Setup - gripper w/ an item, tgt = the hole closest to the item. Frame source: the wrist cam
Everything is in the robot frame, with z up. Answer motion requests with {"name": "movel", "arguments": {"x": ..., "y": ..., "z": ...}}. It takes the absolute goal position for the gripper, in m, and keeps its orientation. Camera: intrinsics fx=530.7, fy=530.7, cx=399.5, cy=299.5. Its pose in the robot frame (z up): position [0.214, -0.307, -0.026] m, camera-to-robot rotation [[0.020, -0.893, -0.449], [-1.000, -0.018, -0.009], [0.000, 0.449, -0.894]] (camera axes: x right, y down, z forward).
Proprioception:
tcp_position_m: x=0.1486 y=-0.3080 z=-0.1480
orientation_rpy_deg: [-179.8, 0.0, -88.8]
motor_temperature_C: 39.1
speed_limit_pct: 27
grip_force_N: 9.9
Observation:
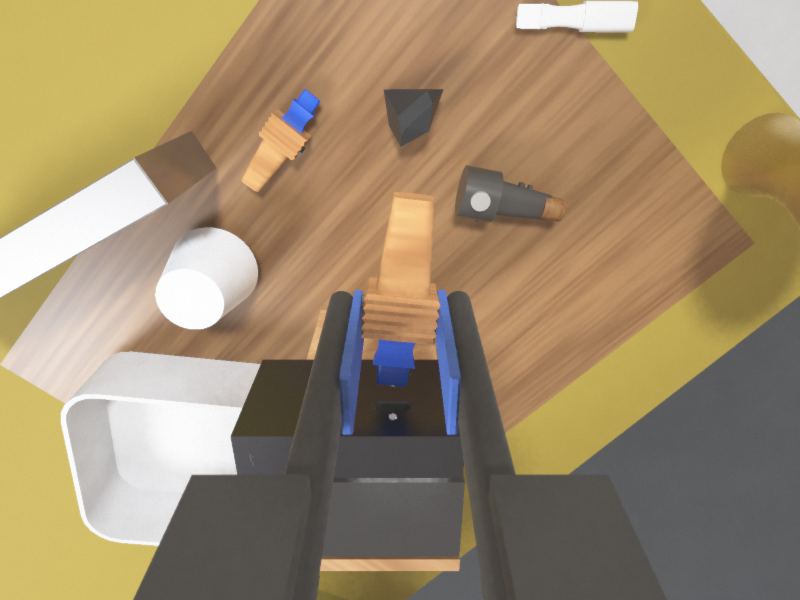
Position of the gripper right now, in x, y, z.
x=0.1486 y=-0.3080 z=-0.1480

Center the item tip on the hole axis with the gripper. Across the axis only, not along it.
{"name": "movel", "arguments": {"x": 0.1486, "y": -0.3084, "z": -0.1449}}

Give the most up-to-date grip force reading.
9.9 N
